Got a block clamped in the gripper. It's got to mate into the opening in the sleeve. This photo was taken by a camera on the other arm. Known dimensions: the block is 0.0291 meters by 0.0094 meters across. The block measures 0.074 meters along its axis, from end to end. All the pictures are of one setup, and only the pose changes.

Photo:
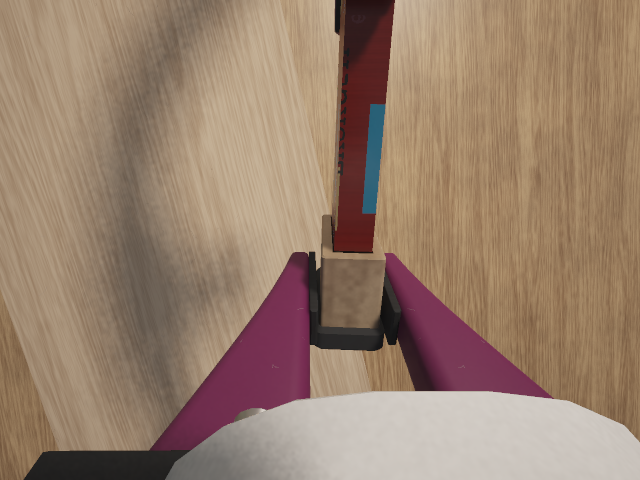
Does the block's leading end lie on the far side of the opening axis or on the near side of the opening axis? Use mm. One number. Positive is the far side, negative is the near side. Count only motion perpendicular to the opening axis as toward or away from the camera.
0

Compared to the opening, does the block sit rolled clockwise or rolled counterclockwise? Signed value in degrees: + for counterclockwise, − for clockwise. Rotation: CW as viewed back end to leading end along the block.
0

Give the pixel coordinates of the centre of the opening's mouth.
(349, 232)

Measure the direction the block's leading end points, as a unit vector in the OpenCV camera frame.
[-0.02, 0.94, 0.35]

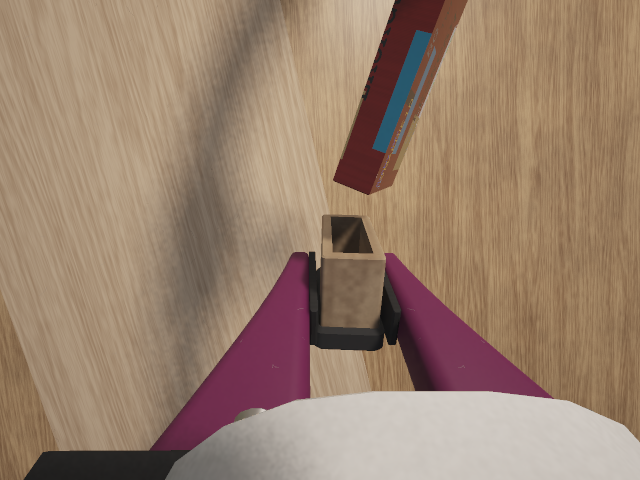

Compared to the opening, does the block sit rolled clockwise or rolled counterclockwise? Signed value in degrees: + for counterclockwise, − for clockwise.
-22

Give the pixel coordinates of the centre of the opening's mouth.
(349, 232)

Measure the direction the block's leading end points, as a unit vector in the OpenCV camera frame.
[-0.31, 0.89, 0.33]

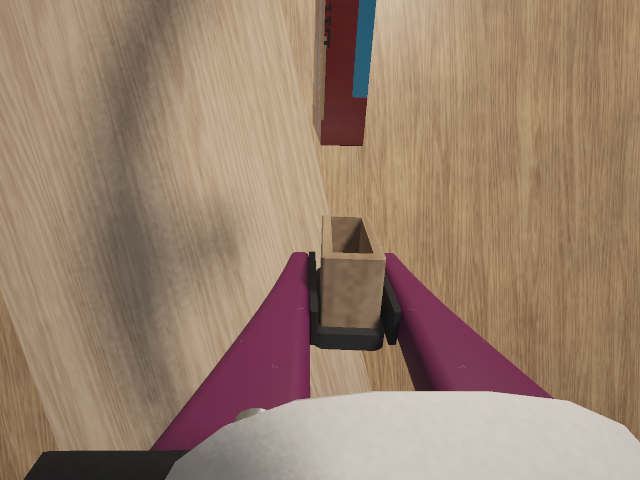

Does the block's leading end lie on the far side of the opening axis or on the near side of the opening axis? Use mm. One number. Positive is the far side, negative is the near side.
-1

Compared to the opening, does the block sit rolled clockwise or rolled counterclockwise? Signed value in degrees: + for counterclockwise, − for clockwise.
6

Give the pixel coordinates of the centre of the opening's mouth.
(349, 232)

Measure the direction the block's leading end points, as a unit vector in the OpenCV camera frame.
[-0.03, 0.89, 0.46]

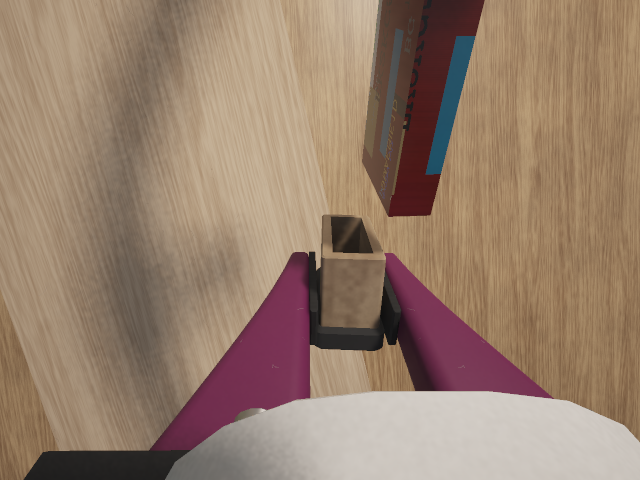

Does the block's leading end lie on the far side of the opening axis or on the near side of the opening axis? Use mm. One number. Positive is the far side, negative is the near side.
-5

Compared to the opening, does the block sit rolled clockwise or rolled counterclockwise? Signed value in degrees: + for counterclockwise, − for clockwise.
6

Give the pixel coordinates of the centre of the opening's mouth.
(349, 232)

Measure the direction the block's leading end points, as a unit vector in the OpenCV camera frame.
[-0.01, 0.81, 0.58]

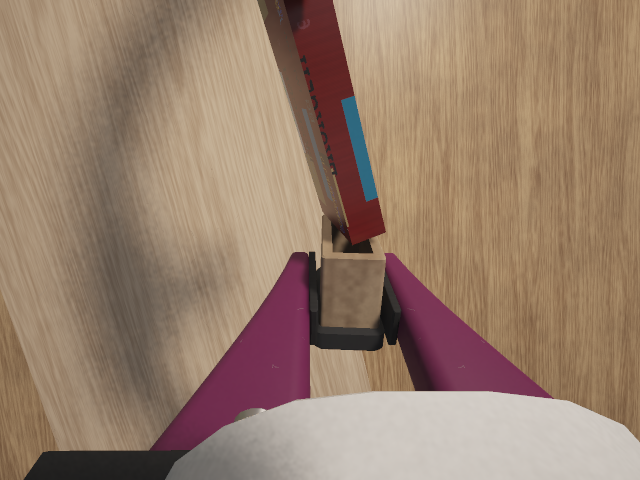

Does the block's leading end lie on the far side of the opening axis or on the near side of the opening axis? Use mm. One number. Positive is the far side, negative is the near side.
4

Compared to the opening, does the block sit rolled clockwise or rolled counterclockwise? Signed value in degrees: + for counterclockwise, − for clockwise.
15

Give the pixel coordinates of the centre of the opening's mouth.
(349, 232)

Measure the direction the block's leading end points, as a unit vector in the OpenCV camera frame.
[0.29, 0.87, 0.41]

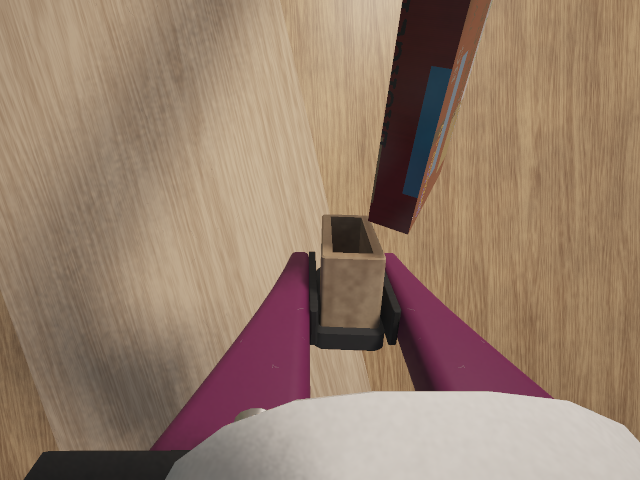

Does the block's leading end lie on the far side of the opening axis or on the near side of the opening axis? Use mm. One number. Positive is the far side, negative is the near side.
-5

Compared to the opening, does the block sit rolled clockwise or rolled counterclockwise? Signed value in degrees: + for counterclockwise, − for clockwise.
-27

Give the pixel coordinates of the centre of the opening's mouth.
(349, 232)

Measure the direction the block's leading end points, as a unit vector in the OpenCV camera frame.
[-0.01, 0.74, 0.67]

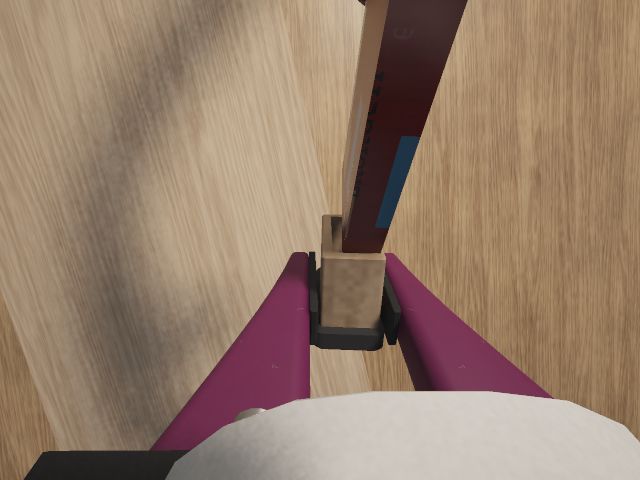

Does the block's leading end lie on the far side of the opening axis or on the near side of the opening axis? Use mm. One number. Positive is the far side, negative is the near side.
-2

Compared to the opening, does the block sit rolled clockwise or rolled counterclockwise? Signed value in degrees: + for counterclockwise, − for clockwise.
0

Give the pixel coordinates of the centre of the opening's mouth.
(349, 232)

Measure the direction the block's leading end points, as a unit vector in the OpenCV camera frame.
[-0.04, 0.61, 0.79]
